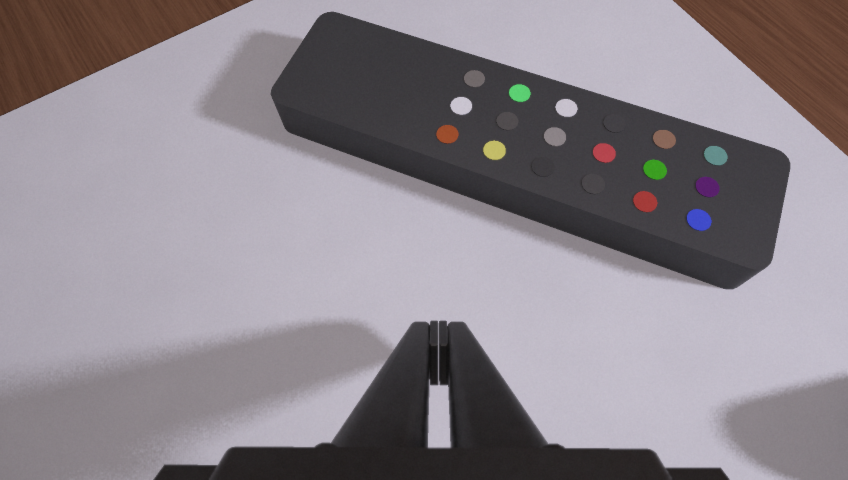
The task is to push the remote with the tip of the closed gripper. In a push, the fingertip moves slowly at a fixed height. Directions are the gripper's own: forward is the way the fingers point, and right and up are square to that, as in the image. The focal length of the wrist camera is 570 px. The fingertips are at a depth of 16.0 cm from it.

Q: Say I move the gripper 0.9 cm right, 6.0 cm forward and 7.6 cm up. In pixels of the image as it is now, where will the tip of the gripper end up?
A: (464, 66)

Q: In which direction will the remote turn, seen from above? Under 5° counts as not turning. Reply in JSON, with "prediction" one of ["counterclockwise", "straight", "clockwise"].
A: {"prediction": "clockwise"}
